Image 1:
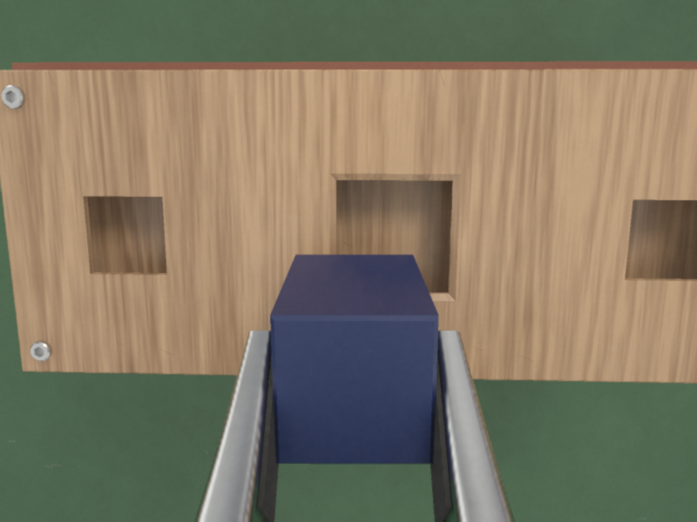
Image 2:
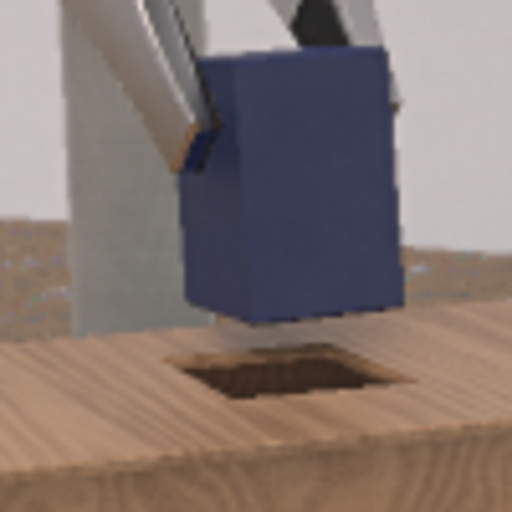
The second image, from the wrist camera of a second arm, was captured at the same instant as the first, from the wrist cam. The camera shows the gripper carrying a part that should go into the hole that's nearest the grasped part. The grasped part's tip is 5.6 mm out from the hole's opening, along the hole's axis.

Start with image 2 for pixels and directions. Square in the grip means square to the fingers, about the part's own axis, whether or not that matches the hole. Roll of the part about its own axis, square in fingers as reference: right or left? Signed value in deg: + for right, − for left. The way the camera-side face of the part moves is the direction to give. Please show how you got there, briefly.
Across its tip, its midline runs from (221, 315) to (362, 299)
Square in the fingers, that would run from (221, 315) to (362, 299)
So it's rolled about 0°
Answer: 0
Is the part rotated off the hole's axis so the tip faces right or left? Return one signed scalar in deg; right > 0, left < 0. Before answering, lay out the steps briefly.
Tip at (292, 307)
30 mm back along its center line: (278, 106)
If it were straight, that would be at (288, 107)
The difference has a component of 9.2 px left
At about 6.96 px/mm, that's 9.2 / 6.96 = 1.3 mm
Its tail end leans asin(1.3 / 30) = 2° that way, so its tip points right
Answer: 2
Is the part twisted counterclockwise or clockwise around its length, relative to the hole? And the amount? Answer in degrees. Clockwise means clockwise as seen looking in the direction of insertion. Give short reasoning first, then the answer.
Across its tip, its midline runs from (221, 315) to (362, 299)
Matched to the hole, that would run from (221, 315) to (362, 299)
So it's rolled about 0°
Answer: 0 deg
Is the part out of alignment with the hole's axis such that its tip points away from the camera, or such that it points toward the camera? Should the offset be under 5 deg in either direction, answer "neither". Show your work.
If it were straight, the part would be seen about 79° from end-on
It's seen about 80° from end-on
Its tail end leans 80 - 79 = 1° away from the camera, so its tip points toward the camera
Answer: neither
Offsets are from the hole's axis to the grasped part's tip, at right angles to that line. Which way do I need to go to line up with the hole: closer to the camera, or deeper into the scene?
Closer to the camera.
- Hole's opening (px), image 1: (393, 238)
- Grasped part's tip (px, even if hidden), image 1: (354, 308)
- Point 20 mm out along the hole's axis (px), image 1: (398, 256)
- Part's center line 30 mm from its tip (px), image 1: (354, 370)
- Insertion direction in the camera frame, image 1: [0.04, -0.20, 0.98]
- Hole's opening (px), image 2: (283, 369)
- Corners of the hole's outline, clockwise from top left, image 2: (168, 359), (324, 344), (407, 380), (238, 397)
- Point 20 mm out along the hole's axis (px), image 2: (280, 229)
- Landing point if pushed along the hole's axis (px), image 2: (293, 344)
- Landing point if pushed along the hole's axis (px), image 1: (354, 301)
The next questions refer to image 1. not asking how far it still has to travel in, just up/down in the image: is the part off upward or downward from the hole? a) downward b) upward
a
